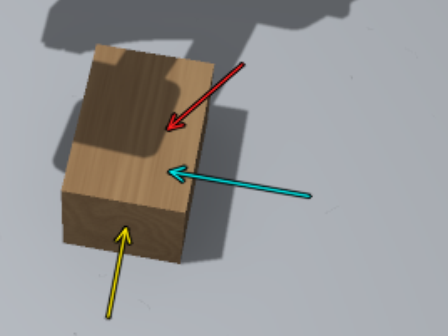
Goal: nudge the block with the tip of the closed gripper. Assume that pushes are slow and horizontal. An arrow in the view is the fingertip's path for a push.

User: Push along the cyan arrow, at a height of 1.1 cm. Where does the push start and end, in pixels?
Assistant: From (309, 196) to (170, 171)

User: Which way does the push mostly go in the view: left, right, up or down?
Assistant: left

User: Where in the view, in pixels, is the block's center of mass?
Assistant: (138, 153)

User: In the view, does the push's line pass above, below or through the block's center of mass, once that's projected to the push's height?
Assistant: Through it

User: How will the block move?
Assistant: It slides along with almost no turn.
